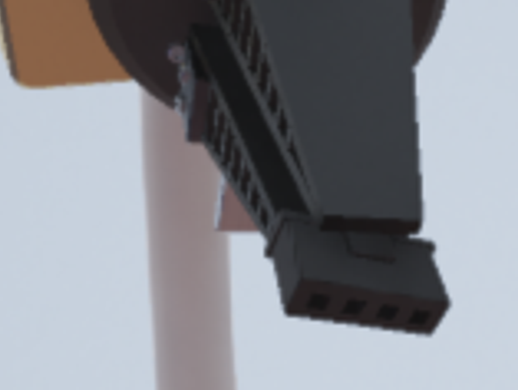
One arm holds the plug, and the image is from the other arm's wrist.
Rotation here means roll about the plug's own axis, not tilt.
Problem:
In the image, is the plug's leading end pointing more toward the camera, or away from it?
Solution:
toward

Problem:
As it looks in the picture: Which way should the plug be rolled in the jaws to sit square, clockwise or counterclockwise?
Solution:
counterclockwise
